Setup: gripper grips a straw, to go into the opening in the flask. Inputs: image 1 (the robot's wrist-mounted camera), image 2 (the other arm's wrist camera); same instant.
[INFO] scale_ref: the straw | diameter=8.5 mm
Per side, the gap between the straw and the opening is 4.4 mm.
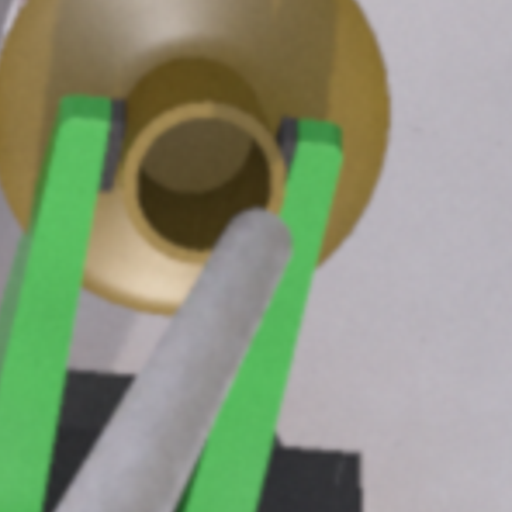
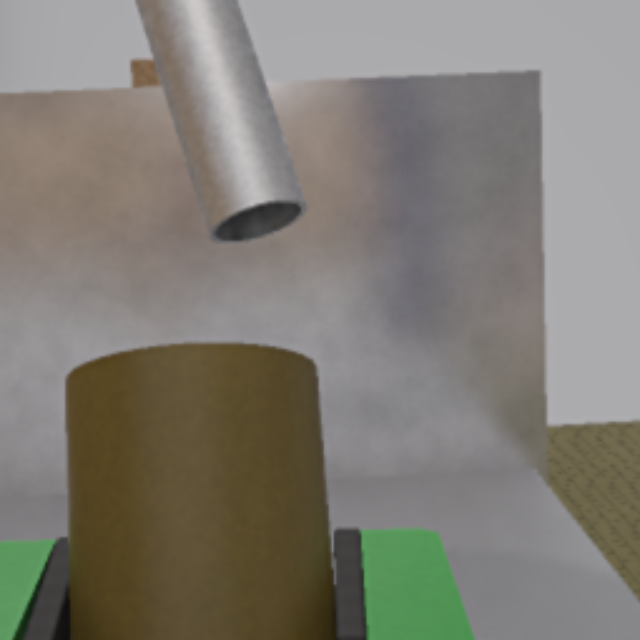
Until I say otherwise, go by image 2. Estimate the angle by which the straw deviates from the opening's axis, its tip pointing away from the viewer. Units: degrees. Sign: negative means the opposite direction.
1
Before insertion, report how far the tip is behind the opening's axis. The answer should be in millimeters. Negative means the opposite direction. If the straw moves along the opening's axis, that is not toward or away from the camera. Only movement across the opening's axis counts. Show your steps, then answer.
Image 2: tip at (258, 222), opening at (192, 377)
Image 1: tip at (258, 244), opening at (204, 185)
Let g be the gap along the axis, d the offset away from image 2's camera, and s the offset to the right in image 2
s ≈ 6.2 mm
In image 2 it looks 12.6 mm out along the axis: 0.97 g - 0.25 d + 0.01 s = 12.6
In image 1 it looks 8.3 mm out along the axis: 0.25 g - 0.93 d + 0.27 s = 8.3
Solving: g = 11.9 mm, d = -3.9 mm
=> -3.9
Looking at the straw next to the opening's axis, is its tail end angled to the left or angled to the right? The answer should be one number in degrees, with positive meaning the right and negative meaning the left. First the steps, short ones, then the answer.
Tip at (258, 222)
10 mm back along its center line: (223, 115)
If it were straight, that would be at (250, 112)
The difference has a component of 27.5 px to the left
At about 11.83 px/mm, that's 27.5 / 11.83 = 2.3 mm
Its tail end leans asin(2.3 / 10) = 13° that way, so its tip points to the right
=> -13
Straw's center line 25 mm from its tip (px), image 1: (223, 309)
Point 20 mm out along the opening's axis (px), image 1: (213, 228)
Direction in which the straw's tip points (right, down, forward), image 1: [0.21, -0.42, 0.88]
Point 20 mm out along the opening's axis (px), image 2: (181, 155)
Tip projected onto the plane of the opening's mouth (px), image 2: (267, 360)
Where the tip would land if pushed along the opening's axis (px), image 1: (250, 218)
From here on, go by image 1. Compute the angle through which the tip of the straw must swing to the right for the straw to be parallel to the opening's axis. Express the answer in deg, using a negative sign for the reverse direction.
-13
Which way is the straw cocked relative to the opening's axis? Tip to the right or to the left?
Right
